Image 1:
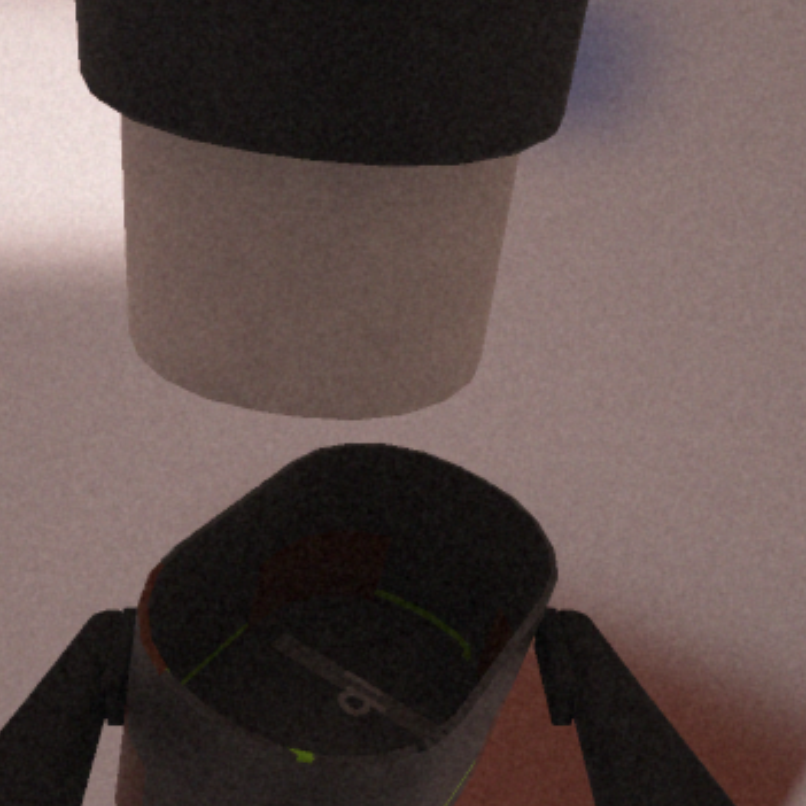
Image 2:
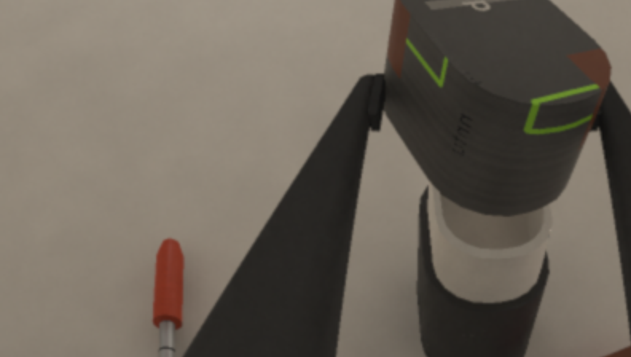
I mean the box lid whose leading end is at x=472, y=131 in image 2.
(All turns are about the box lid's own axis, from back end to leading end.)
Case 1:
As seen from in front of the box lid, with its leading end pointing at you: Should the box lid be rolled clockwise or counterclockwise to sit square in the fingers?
counterclockwise
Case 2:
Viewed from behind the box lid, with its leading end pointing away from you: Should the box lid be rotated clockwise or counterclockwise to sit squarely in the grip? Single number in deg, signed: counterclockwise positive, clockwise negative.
-31
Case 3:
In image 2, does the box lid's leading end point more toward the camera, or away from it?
away
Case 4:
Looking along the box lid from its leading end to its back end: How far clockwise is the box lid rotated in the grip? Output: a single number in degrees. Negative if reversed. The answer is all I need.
31
